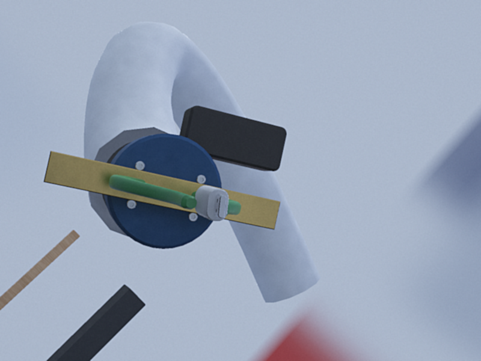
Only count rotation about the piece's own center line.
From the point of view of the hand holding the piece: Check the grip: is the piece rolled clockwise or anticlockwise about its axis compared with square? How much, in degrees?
Clockwise, 6°
